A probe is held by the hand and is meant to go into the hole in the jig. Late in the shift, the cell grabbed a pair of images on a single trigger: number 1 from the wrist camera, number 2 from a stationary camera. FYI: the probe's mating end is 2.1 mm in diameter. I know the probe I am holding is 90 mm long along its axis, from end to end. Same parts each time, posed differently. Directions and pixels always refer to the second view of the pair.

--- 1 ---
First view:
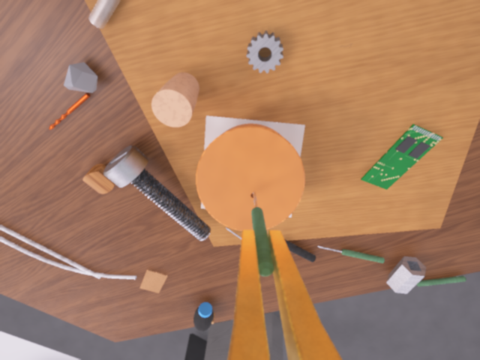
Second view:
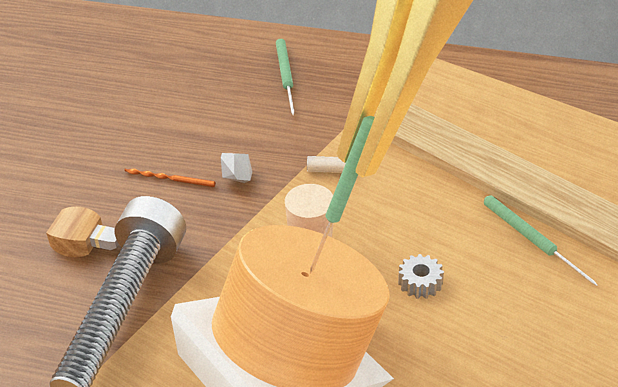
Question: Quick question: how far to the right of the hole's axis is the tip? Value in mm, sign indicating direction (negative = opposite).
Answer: 2.1

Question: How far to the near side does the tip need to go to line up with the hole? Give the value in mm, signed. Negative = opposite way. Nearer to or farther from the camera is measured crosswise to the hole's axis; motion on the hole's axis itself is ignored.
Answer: 2.4

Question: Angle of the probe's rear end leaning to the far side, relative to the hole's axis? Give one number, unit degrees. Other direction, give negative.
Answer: -6
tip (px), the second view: (310, 273)

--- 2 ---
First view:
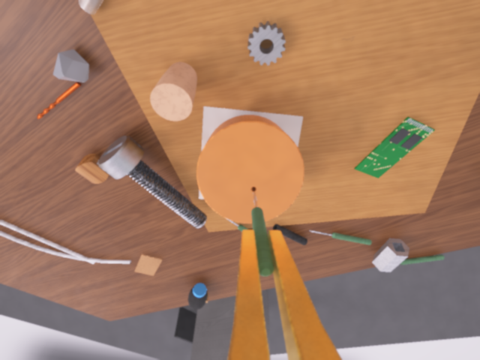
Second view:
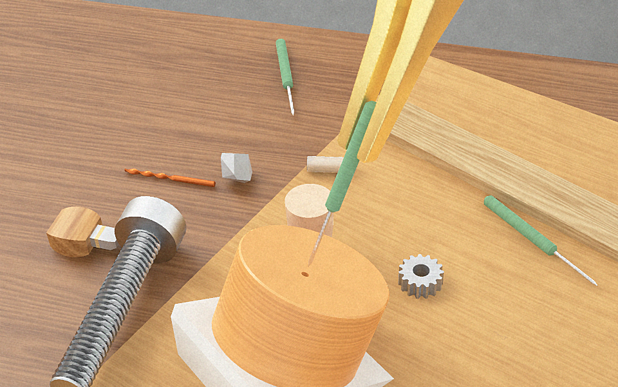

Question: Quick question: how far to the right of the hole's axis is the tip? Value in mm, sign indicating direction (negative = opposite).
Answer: 0.0

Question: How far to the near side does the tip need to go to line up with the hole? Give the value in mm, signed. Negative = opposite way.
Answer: 0.0

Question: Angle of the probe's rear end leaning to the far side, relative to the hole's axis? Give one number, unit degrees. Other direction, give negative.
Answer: 0
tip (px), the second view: (308, 266)

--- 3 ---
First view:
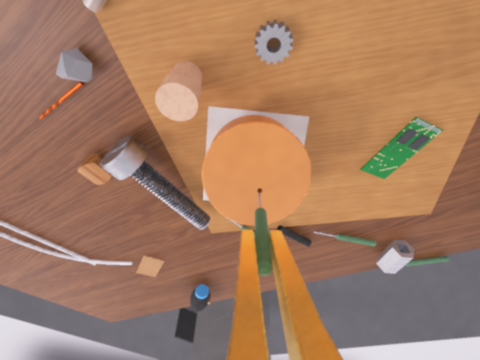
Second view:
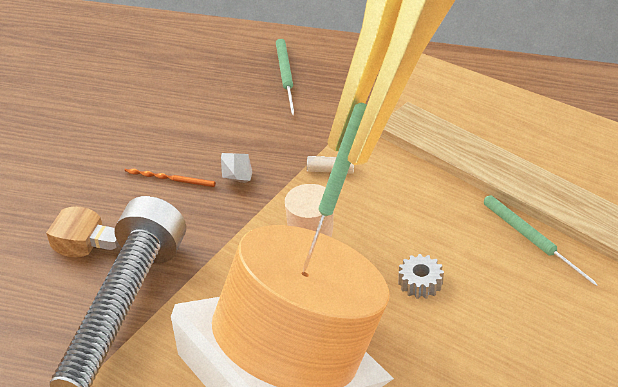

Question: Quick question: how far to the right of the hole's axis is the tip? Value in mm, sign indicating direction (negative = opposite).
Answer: -1.2

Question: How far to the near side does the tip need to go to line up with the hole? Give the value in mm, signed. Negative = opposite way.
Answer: -0.8

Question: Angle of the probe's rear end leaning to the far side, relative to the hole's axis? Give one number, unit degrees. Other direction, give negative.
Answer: 2
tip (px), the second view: (303, 272)

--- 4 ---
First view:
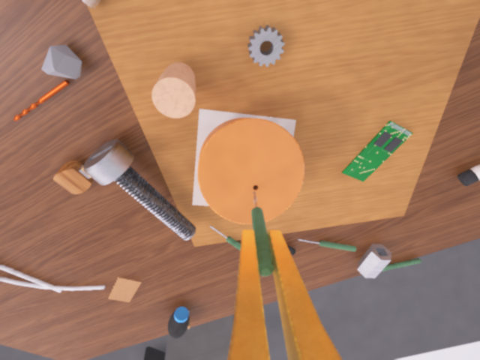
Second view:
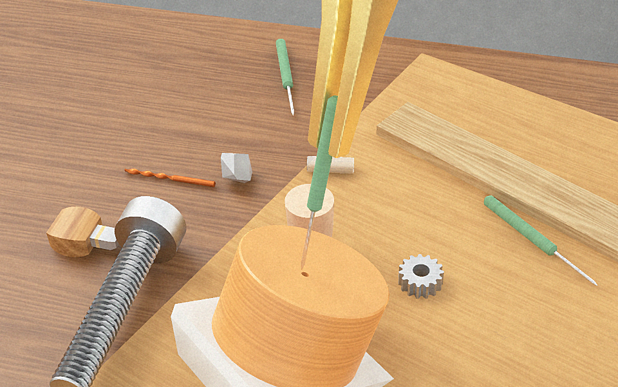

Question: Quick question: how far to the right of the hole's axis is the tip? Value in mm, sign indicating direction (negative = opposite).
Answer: -2.6

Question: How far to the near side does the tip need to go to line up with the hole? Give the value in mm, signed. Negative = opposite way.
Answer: -1.0
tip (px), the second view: (301, 269)
